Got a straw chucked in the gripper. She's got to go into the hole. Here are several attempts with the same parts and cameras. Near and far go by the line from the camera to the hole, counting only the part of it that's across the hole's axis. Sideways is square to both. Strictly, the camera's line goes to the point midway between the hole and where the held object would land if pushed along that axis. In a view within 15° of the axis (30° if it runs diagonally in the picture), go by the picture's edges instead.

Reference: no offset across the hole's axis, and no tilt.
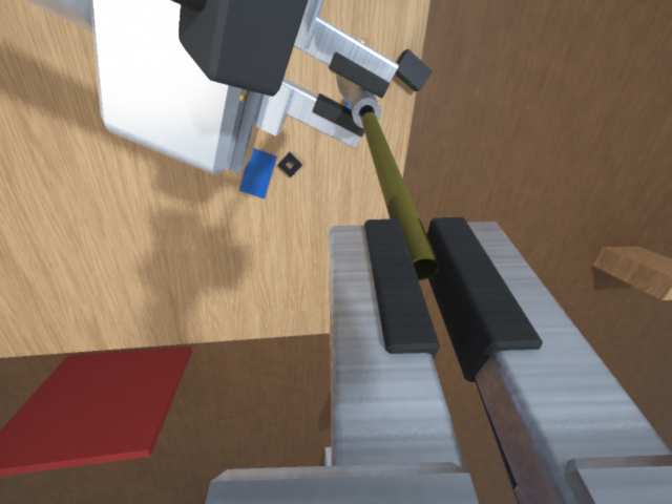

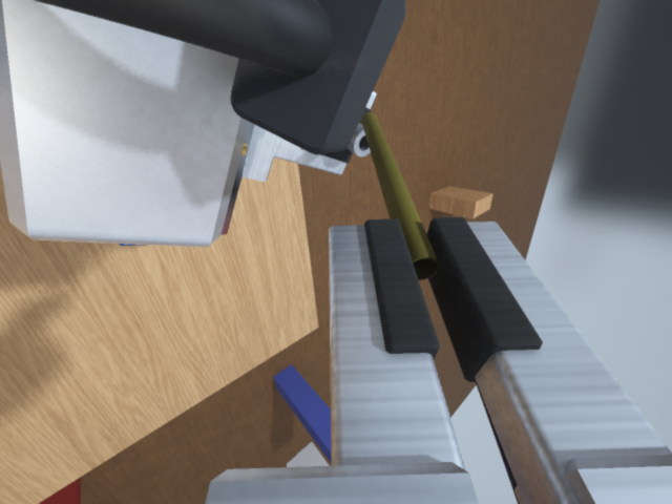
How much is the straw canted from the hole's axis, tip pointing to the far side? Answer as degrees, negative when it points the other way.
29
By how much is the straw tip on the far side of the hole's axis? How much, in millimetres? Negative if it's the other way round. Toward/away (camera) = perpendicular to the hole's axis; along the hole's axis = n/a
-5.7
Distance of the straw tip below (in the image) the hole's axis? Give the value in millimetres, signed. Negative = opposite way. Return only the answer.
-8.8

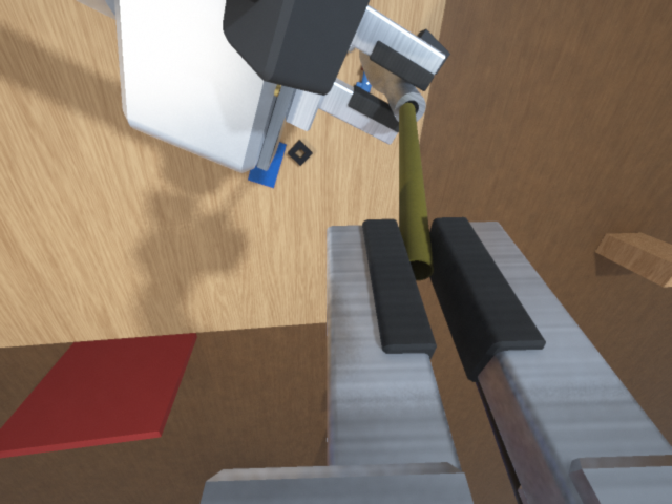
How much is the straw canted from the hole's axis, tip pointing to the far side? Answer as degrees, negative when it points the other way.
7
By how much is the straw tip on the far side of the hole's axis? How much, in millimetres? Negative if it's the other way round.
-1.2
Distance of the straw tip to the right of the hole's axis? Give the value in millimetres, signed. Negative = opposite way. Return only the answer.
-1.3

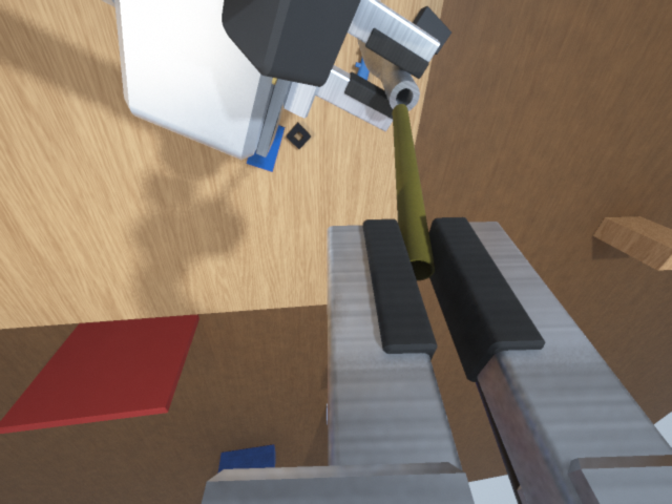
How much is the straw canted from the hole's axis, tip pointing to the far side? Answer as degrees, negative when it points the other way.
8
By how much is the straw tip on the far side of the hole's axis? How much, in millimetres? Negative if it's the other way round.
0.3
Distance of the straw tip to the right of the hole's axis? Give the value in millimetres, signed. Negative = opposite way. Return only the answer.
-3.9

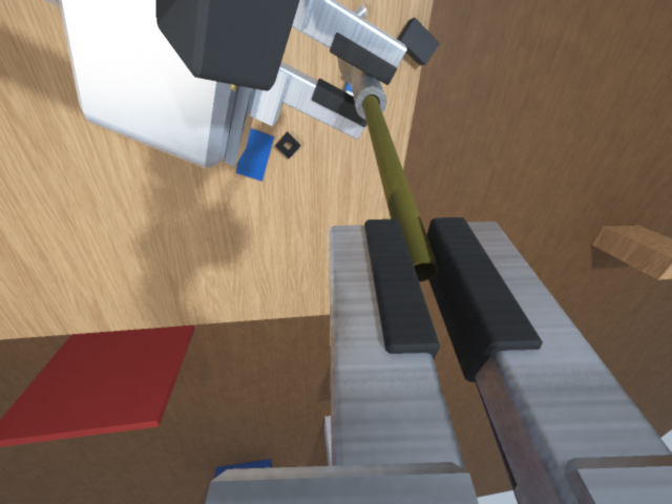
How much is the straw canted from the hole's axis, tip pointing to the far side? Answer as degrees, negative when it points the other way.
0
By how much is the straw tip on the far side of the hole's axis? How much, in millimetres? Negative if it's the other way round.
-0.3
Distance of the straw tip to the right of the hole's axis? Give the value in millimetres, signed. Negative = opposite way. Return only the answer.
-0.3

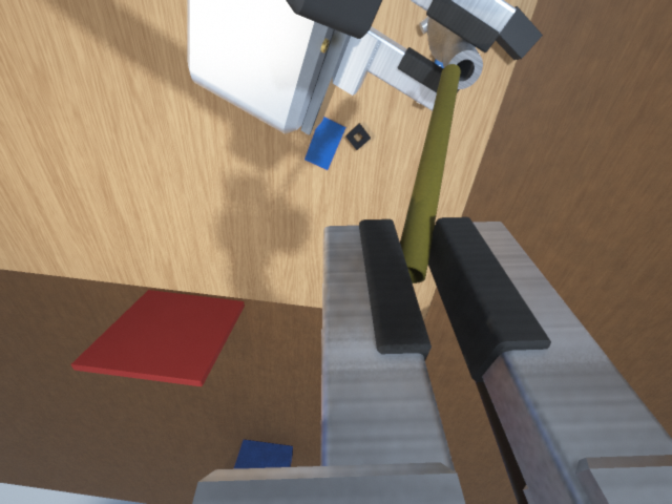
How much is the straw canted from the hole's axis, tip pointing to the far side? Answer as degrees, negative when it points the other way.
-4
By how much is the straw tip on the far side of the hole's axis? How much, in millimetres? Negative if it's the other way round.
-3.4
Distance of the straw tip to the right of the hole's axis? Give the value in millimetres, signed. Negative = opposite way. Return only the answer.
-4.2

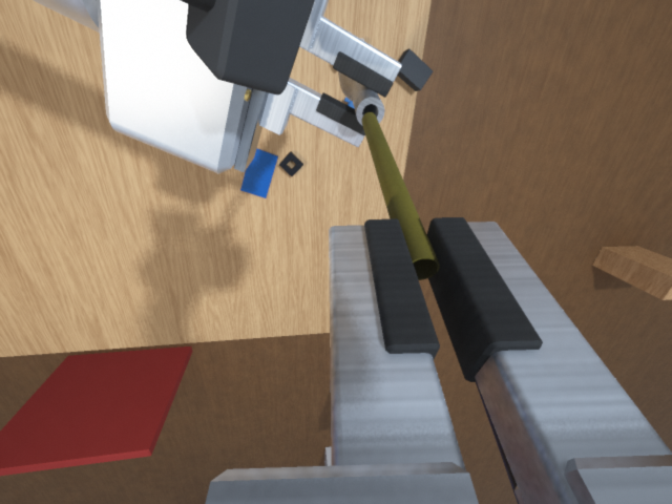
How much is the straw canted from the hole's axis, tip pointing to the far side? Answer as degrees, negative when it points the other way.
0
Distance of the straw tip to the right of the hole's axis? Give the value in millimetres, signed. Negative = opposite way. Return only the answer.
-1.6
